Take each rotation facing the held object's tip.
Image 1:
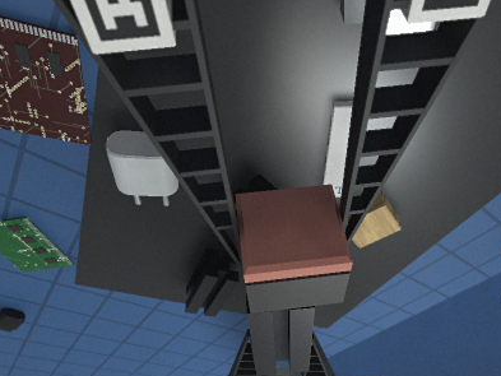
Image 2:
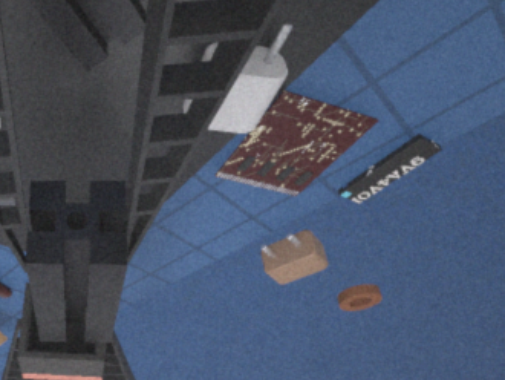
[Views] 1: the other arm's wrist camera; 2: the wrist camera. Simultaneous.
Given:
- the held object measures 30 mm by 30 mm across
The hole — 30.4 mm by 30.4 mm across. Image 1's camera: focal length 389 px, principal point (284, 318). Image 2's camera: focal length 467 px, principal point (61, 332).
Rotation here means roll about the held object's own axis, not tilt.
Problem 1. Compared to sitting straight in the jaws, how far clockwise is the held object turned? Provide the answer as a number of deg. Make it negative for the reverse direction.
-8

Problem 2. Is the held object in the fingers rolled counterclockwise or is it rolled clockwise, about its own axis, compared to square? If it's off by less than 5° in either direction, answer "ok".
counterclockwise
